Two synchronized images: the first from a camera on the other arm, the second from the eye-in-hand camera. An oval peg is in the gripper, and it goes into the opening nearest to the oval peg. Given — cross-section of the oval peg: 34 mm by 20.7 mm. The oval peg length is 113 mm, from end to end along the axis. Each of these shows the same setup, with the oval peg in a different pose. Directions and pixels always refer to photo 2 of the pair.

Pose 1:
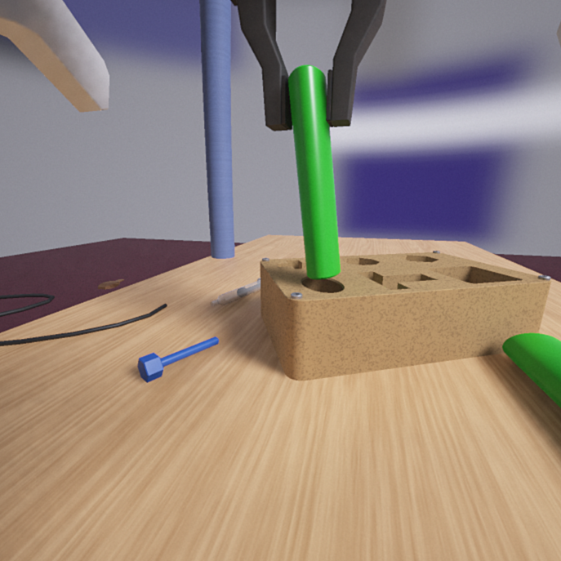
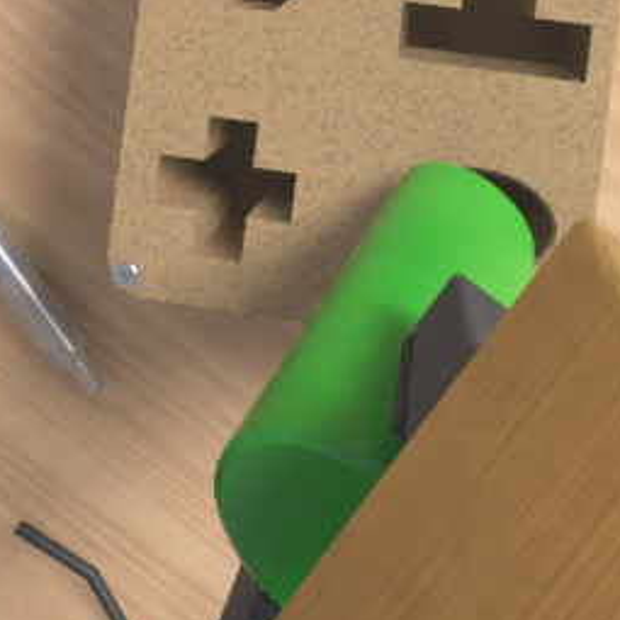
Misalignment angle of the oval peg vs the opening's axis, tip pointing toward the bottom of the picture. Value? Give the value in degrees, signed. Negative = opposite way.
-4
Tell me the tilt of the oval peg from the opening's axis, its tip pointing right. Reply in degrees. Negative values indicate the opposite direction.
7
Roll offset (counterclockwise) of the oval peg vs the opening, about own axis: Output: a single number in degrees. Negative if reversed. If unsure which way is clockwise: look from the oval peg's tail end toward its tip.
-30
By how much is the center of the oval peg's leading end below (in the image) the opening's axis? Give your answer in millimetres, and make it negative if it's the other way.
-2.1
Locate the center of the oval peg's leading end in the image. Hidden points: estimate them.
[466, 219]

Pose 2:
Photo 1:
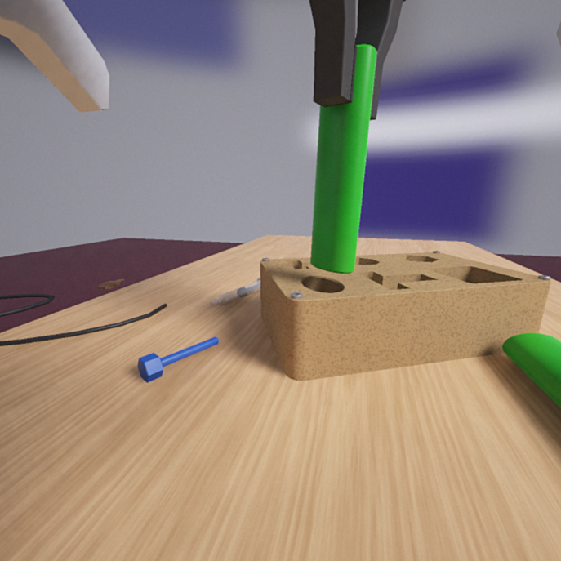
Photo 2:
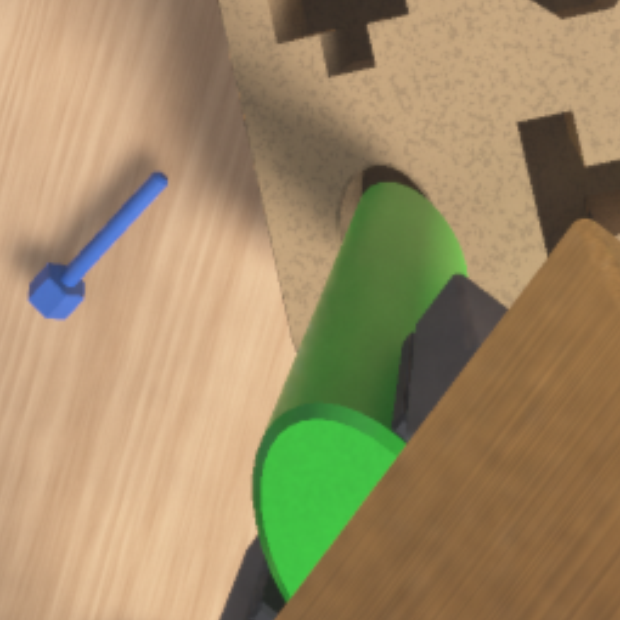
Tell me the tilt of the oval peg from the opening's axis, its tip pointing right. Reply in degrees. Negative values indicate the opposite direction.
-2
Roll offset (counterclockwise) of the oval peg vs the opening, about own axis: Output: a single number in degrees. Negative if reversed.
19
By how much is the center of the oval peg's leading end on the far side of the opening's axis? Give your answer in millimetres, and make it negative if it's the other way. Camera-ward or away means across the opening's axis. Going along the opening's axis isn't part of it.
-2.9
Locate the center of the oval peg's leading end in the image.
[411, 250]

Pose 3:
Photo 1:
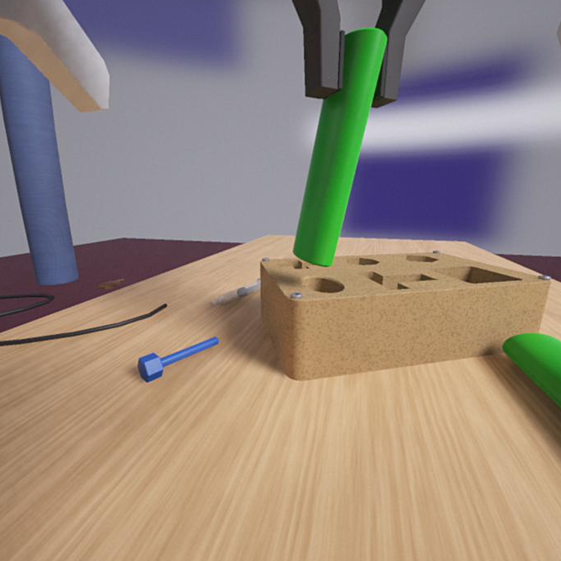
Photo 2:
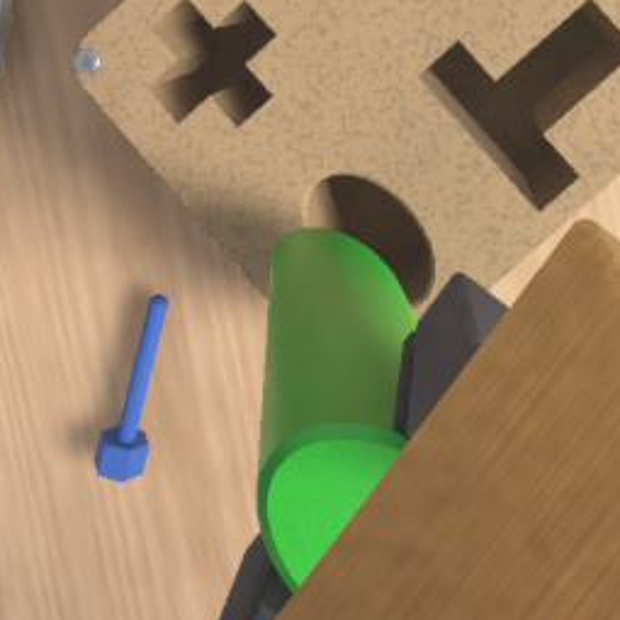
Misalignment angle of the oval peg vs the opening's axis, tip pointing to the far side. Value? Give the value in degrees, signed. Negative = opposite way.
7
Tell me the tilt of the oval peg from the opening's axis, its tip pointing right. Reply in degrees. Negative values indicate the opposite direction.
-8
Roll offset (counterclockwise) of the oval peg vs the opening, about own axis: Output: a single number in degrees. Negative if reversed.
11
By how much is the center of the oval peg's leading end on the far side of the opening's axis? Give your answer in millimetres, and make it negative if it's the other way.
6.8
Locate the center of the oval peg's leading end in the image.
[338, 285]

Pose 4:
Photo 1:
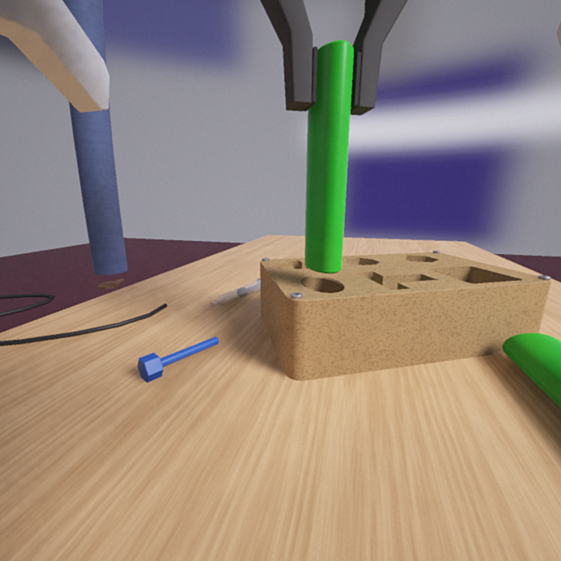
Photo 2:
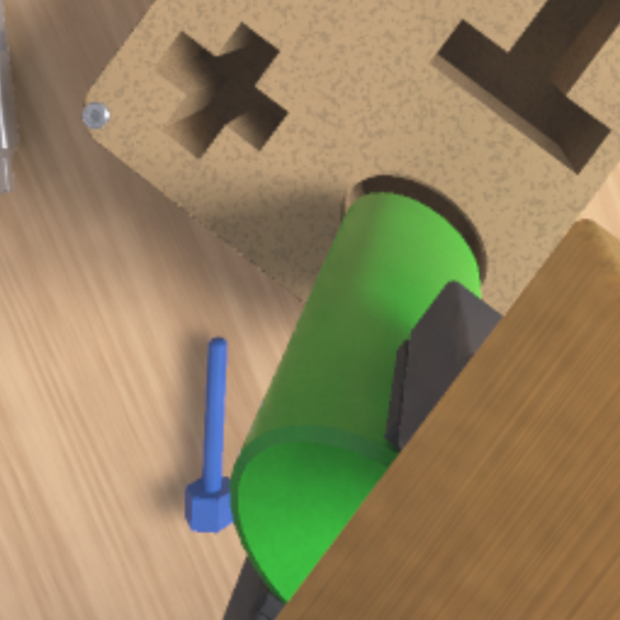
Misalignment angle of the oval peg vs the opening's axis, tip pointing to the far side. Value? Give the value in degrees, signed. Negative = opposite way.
0
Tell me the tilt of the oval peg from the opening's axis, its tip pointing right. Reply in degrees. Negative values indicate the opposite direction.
0
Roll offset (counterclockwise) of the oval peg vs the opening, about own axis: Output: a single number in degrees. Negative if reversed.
0
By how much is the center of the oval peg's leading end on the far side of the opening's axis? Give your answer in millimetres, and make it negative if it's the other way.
0.0
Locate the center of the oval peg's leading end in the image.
[411, 250]
